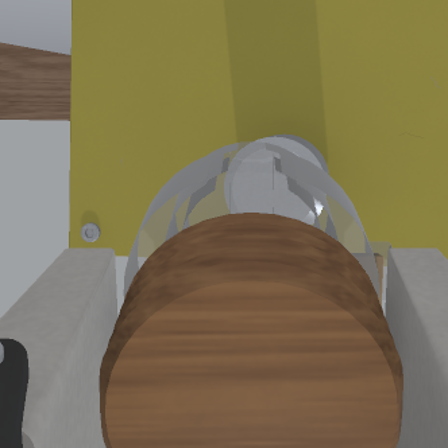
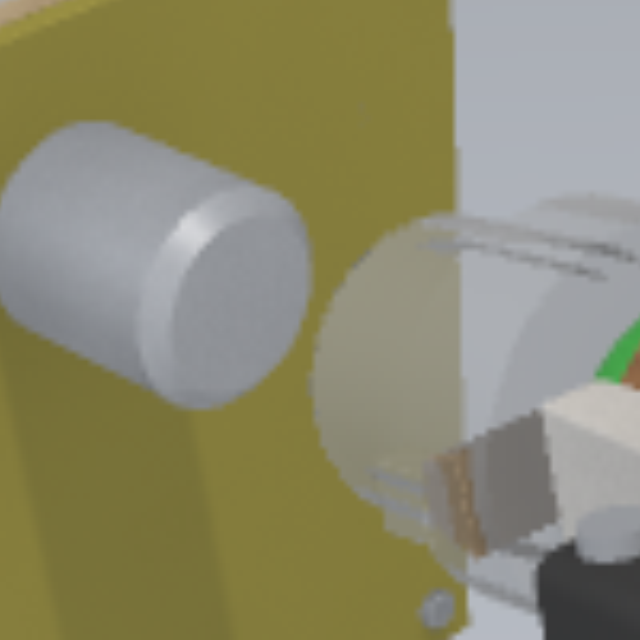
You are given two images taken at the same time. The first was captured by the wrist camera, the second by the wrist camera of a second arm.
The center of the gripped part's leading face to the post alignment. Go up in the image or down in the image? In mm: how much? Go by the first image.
up, 1.8 mm
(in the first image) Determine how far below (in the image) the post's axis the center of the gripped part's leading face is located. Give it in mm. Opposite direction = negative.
1.8
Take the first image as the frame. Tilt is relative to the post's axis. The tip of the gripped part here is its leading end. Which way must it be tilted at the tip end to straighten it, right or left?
right
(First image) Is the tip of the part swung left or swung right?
It's swung left.
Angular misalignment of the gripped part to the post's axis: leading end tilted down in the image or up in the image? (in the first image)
up
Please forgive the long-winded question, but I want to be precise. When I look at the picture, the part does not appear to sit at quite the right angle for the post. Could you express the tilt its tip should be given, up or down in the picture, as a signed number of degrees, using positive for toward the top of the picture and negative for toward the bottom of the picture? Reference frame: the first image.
-13°
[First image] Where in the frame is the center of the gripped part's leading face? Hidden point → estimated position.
(251, 214)
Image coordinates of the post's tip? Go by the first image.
(273, 189)
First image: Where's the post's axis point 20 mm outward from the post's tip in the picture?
(262, 201)
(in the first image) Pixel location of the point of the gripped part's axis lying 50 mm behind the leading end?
(251, 391)
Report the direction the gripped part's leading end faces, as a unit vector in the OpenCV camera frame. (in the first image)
[-0.01, -0.23, 0.97]
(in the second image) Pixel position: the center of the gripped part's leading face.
(436, 365)
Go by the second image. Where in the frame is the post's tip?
(241, 306)
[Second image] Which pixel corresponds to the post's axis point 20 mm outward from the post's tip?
(400, 380)
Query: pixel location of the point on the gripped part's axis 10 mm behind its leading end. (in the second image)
(509, 387)
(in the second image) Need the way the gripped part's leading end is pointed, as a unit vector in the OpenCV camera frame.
[-0.48, -0.28, 0.83]
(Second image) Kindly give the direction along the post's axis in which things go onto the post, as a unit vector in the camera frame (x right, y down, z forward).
[-0.62, -0.41, 0.67]
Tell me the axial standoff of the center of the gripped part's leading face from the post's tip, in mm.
22.9 mm
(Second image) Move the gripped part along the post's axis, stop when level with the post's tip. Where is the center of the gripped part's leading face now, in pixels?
(251, 281)
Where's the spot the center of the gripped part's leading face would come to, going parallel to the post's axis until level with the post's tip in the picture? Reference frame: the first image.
(266, 198)
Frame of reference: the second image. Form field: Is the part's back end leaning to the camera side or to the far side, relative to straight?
The back end leans 14° to the camera side.
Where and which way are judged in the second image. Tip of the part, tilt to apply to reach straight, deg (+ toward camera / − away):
14°
